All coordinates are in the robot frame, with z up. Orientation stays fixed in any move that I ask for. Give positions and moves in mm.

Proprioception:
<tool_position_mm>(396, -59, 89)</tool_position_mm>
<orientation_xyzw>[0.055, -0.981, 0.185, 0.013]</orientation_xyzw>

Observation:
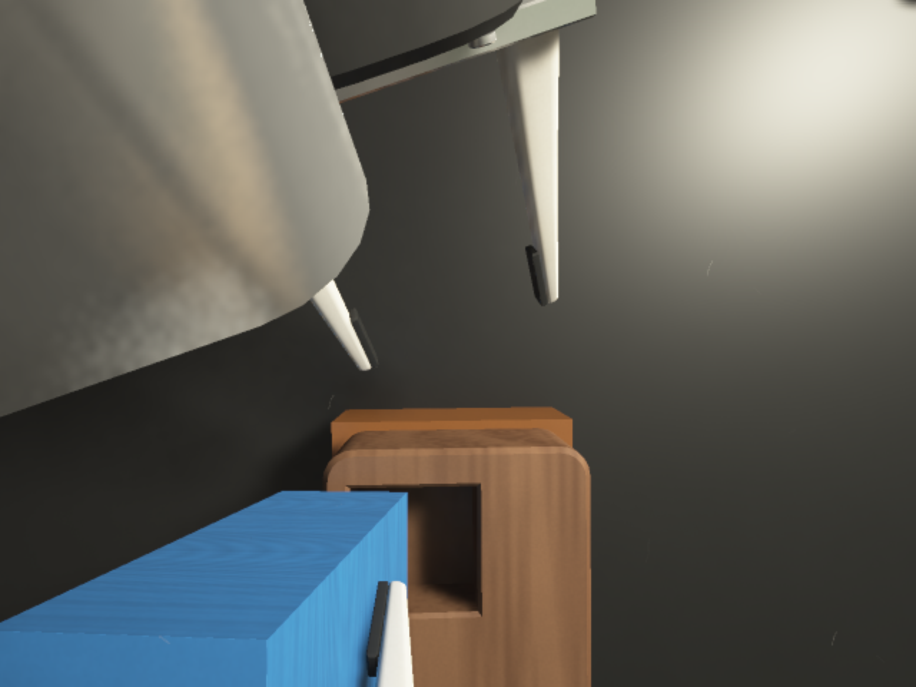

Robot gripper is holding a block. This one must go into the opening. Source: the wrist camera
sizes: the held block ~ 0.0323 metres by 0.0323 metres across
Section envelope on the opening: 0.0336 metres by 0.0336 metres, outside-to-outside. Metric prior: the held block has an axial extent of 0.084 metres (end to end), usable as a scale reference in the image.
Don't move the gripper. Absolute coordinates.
(396, -59, 89)
